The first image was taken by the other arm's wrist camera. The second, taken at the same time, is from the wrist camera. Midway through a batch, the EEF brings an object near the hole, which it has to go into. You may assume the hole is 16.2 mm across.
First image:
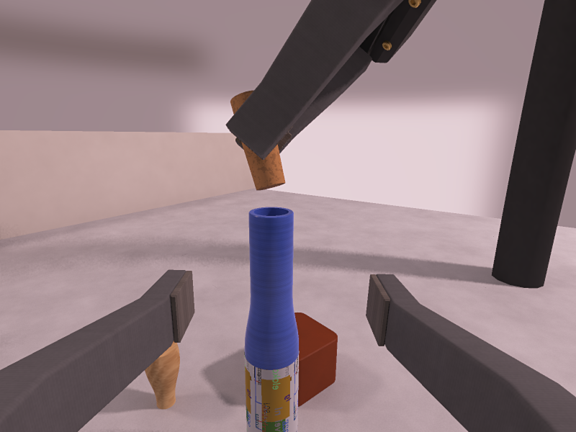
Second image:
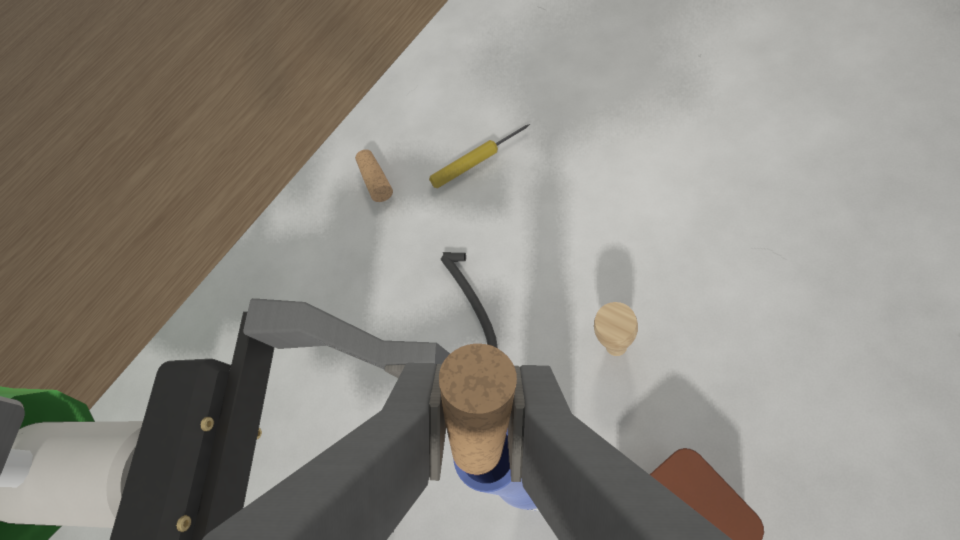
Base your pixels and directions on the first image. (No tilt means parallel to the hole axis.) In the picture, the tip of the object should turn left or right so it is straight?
left
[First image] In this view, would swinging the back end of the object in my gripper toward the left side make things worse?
Yes
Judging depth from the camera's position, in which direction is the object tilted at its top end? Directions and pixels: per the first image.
Away from the camera's position
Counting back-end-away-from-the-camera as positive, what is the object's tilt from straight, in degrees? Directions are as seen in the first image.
15 degrees
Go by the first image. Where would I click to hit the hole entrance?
(271, 211)
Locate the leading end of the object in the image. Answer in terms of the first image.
(271, 186)
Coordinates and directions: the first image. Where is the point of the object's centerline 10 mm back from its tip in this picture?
(265, 165)
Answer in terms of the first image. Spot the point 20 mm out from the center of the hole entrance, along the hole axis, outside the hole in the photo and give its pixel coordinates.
(271, 168)
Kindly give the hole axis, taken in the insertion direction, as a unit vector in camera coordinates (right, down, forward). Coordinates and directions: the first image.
[-0.01, 0.97, 0.25]
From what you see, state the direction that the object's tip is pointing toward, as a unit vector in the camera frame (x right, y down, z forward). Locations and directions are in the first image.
[0.25, 0.97, 0.01]
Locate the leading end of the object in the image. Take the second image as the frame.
(476, 449)
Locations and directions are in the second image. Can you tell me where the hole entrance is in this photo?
(486, 454)
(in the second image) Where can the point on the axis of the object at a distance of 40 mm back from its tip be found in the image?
(477, 379)
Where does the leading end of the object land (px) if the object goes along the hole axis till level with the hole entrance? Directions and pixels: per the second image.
(486, 453)
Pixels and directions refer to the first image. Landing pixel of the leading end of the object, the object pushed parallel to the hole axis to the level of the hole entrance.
(271, 211)
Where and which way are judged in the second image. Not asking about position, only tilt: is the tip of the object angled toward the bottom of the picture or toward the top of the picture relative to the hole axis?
Down
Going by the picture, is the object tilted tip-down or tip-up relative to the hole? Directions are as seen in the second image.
tip-down
